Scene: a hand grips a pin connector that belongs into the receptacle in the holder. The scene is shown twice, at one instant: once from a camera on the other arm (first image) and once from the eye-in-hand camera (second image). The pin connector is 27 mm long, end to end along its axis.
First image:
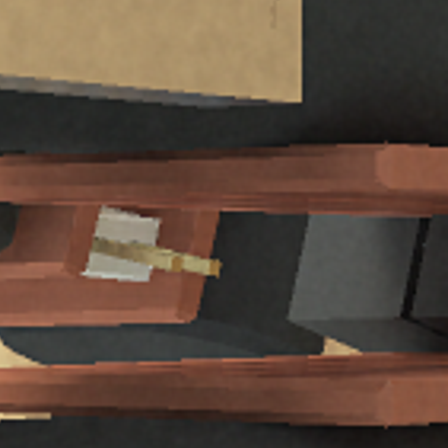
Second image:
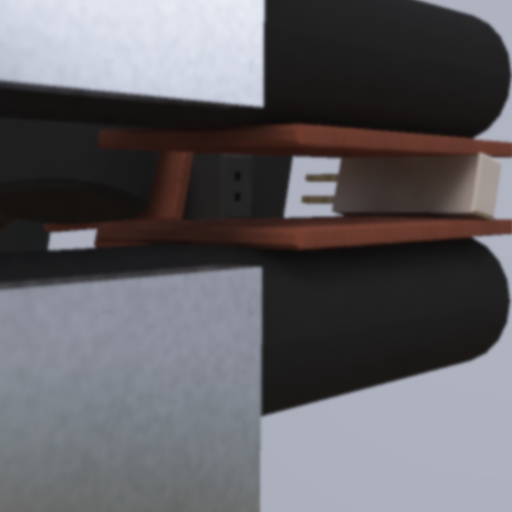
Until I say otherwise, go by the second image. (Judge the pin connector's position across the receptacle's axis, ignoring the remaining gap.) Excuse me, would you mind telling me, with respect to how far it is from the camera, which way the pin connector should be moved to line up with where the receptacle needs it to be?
Farther from the camera
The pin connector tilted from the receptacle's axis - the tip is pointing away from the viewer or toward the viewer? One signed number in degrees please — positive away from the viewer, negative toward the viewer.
11
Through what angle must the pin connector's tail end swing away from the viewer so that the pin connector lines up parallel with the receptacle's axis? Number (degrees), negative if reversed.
11
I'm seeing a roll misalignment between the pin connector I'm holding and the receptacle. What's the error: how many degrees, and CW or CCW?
13° CW
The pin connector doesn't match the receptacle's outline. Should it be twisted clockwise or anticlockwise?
anticlockwise
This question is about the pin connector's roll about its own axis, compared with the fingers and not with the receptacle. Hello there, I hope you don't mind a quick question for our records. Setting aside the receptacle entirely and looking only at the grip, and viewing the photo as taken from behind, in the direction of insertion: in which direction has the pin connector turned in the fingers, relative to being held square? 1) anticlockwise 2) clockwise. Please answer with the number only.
2
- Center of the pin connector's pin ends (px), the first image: (195, 266)
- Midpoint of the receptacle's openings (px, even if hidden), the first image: (347, 292)
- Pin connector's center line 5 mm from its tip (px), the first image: (134, 251)
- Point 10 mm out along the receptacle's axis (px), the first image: (207, 296)
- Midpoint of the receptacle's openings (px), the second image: (238, 187)
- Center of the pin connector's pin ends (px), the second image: (305, 189)
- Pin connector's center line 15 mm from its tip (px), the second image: (399, 187)
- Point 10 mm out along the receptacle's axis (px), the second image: (304, 187)
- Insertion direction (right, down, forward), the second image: [-0.88, 0.00, 0.47]
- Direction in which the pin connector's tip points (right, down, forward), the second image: [-0.78, 0.01, 0.63]
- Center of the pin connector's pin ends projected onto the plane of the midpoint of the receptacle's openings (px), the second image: (228, 188)
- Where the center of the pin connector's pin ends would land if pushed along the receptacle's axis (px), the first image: (356, 259)
